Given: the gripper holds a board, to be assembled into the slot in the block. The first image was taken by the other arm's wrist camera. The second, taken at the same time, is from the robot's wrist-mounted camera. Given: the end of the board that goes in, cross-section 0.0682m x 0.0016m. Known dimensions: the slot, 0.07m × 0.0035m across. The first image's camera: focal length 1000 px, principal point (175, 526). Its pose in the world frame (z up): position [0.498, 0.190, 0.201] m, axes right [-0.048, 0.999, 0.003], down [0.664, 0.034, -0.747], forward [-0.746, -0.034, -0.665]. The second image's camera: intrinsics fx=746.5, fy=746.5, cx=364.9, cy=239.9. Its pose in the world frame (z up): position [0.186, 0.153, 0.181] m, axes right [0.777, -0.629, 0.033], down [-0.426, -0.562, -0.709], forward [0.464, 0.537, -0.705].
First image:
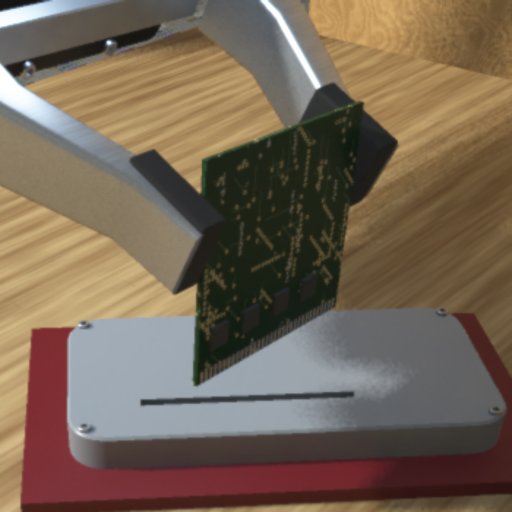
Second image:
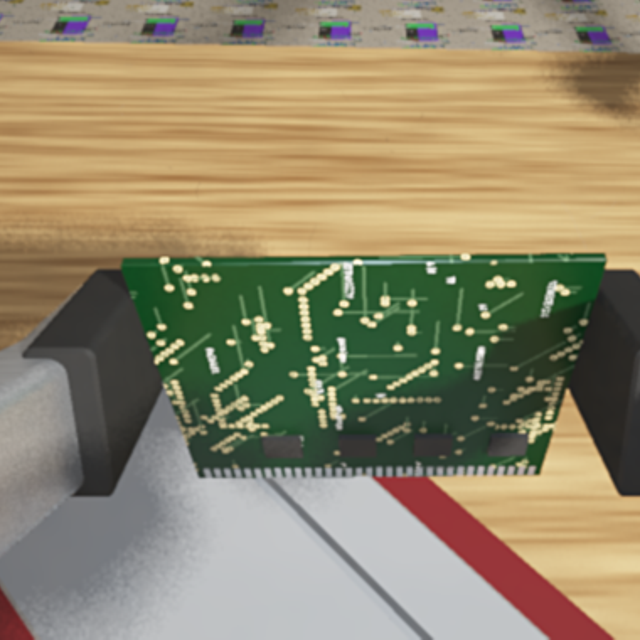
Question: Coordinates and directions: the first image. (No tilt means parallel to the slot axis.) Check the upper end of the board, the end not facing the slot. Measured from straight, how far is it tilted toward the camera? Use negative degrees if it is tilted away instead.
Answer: -2.6°

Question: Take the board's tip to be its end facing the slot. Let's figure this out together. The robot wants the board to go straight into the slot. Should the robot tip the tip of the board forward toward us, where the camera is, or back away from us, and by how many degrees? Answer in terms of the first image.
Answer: Back away from us, 2.6 degrees.

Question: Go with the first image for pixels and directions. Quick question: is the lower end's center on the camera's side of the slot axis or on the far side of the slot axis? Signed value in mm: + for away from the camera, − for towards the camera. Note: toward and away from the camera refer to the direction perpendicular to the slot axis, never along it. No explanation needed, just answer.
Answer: -7.6

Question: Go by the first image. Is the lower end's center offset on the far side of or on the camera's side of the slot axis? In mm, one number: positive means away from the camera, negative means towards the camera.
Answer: -7.6

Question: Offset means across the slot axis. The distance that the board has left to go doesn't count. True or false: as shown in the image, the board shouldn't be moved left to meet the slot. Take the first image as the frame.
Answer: False

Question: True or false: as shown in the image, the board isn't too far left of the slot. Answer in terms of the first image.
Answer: True

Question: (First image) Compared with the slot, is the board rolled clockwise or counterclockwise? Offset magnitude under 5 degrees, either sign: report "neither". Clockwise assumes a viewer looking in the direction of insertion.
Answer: counterclockwise
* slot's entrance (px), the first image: (248, 398)
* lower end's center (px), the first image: (268, 343)
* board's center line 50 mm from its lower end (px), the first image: (284, 178)
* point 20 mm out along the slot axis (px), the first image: (251, 344)
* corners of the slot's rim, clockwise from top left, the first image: (140, 399), (354, 391), (356, 397), (140, 405)
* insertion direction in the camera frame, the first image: [0.00, 0.75, 0.67]
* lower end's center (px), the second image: (368, 473)
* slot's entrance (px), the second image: (350, 567)
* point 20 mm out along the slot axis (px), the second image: (352, 526)
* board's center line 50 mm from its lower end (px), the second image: (364, 317)
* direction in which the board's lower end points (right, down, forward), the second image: [0.02, 0.70, 0.71]
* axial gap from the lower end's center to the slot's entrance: 25.3 mm
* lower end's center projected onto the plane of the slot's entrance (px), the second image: (364, 528)
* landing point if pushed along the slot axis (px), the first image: (263, 412)
